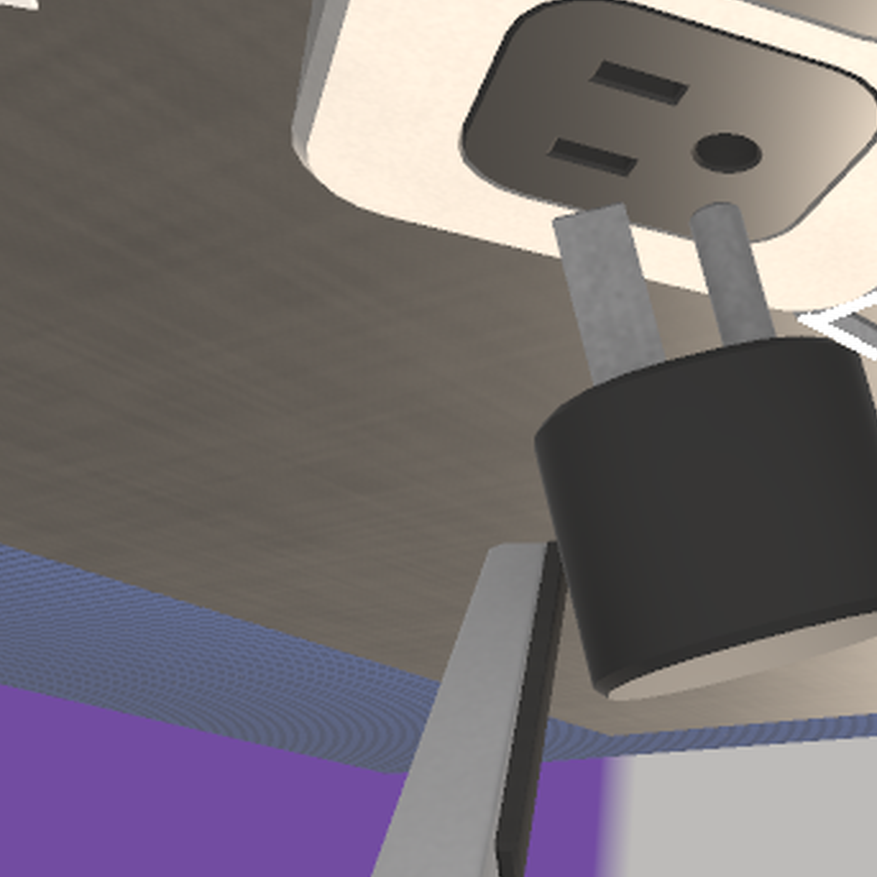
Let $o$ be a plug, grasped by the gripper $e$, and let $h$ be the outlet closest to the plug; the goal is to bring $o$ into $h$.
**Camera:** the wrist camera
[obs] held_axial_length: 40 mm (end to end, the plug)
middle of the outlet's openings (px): (667, 137)
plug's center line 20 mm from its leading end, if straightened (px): (636, 433)
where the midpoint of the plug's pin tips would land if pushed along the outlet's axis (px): (655, 139)
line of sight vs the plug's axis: 67°

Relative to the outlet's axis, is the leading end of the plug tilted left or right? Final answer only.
left

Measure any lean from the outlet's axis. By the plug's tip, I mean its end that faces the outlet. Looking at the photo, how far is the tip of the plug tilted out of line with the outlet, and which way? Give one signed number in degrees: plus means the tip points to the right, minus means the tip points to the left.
-18°

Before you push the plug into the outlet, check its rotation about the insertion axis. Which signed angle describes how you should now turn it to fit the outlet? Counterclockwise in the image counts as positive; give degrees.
-24°

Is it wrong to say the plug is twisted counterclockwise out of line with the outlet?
No

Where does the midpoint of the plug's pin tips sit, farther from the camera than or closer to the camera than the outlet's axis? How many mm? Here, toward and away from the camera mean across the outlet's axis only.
1 mm farther
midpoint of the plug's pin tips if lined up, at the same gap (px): (662, 224)
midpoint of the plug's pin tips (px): (649, 227)
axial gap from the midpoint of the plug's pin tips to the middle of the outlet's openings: 9 mm
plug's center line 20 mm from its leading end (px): (706, 436)
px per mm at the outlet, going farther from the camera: 6.3
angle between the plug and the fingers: 44°

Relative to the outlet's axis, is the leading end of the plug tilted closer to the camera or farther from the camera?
closer

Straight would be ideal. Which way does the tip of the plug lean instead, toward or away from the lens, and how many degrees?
Toward the lens, 6°
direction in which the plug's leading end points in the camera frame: [-0.26, -0.94, 0.20]
